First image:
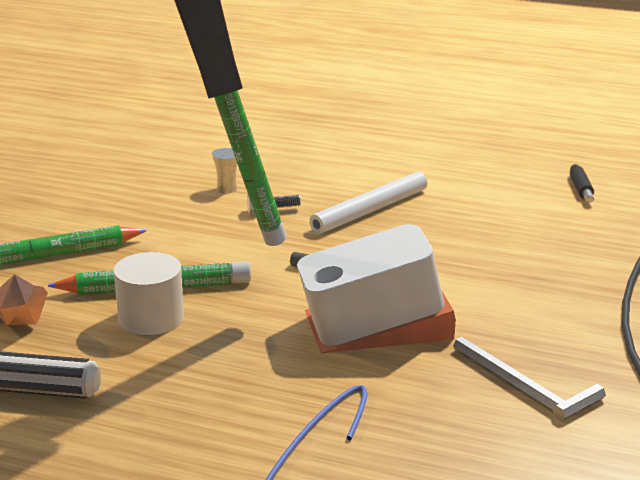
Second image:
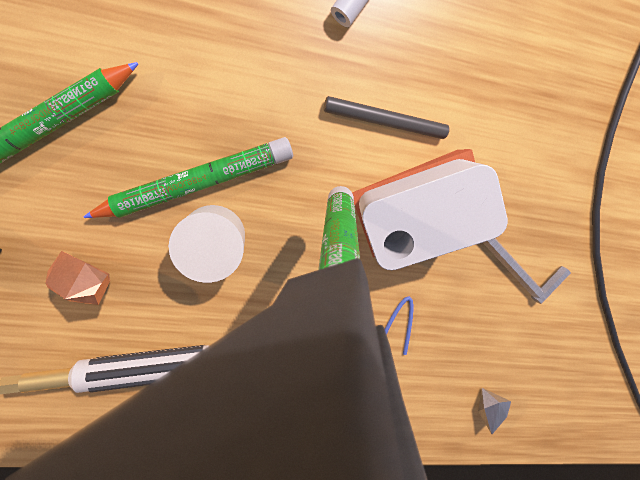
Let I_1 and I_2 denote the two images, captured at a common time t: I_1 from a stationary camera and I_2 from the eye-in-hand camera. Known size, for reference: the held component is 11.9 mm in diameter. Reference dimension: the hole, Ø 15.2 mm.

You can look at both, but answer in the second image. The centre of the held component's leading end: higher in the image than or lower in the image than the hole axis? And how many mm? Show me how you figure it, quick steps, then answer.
Leading end at (340, 198), hole at (398, 244)
Gap along the axis ≈ 8.7 mm
Pushed straight in, it lands at (340, 194)
Its miss has a component of 49.3 px up in the image
Scale that way ≈ 1.95 px/mm
Offset = 49.3 / 1.95 = 25.3 mm
Answer: higher, 25.3 mm
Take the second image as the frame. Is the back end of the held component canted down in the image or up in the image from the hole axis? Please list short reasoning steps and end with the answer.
Leading end at (340, 198)
50 mm back along its center line: (340, 239)
If it were straight, that would be at (340, 226)
The difference has a component of 14.0 px down in the image
At about 2.88 px/mm, that's 14.0 / 2.88 = 4.9 mm
Its back end leans asin(4.9 / 50) = 6° that way, so its leading end points up in the image
Answer: down
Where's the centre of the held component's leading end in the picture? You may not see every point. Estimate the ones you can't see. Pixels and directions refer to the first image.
(276, 240)
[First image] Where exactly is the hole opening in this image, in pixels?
(328, 274)
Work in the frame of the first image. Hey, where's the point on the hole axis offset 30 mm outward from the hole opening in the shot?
(314, 223)
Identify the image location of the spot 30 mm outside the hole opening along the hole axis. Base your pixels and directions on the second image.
(410, 266)
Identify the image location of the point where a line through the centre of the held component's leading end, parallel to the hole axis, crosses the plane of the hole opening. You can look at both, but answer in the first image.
(280, 254)
